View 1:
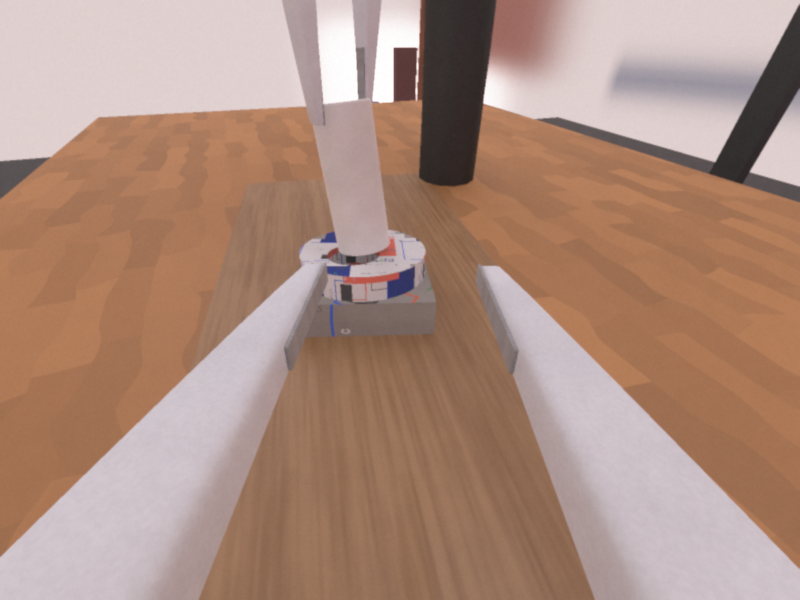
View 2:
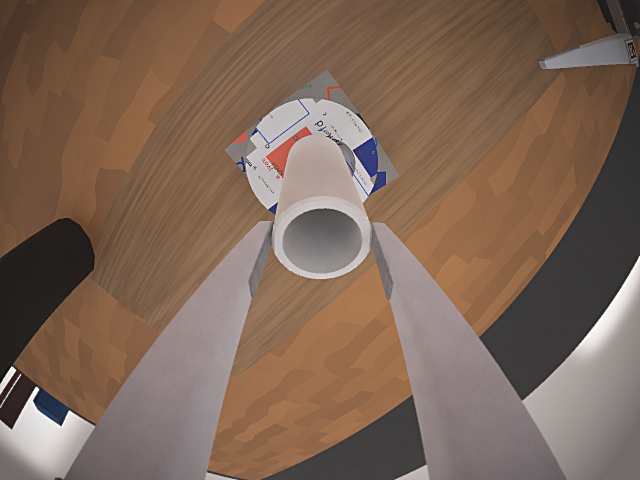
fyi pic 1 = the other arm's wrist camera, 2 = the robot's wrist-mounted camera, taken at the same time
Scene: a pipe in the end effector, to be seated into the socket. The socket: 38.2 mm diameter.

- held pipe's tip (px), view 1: [364, 245]
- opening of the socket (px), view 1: [353, 254]
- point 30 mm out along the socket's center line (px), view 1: [351, 213]
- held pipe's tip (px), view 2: [315, 161]
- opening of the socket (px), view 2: [328, 165]
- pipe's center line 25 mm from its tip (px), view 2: [316, 175]
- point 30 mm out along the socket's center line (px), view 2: [329, 176]
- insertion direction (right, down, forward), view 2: [0.02, -0.49, 0.87]
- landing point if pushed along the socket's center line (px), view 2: [315, 160]
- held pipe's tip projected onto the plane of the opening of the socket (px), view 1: [364, 251]

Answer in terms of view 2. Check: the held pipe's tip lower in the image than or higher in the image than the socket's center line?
higher

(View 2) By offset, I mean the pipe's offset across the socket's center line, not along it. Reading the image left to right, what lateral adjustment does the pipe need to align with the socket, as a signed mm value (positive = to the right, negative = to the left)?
+8.7 mm

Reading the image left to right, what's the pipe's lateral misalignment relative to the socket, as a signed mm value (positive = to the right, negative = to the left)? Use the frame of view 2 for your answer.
-8.7 mm

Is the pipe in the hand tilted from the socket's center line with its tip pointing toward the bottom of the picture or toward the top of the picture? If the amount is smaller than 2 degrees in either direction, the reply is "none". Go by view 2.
up

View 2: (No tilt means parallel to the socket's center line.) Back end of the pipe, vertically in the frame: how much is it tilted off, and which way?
6°, down

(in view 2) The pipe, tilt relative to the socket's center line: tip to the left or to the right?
left

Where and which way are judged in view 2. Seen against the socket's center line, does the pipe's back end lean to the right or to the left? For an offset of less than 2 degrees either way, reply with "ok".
right

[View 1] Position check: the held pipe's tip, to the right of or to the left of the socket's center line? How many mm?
8.1 mm right

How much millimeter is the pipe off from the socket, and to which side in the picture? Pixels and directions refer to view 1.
8.1 mm to the right
